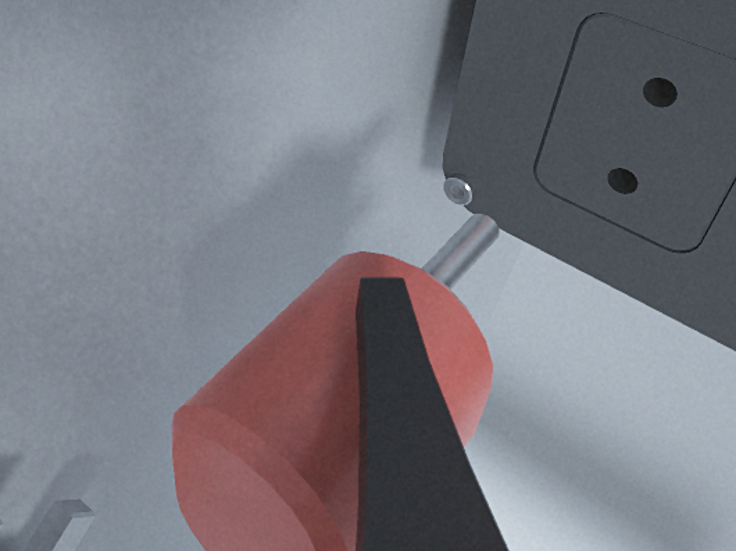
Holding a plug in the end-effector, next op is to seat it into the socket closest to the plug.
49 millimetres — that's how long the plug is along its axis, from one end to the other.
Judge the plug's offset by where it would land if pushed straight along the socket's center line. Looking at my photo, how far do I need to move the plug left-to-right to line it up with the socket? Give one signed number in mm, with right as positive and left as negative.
+5.7 mm
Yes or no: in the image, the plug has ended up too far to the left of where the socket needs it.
Yes
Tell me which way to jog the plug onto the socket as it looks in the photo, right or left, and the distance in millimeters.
Right, 5.7 millimeters
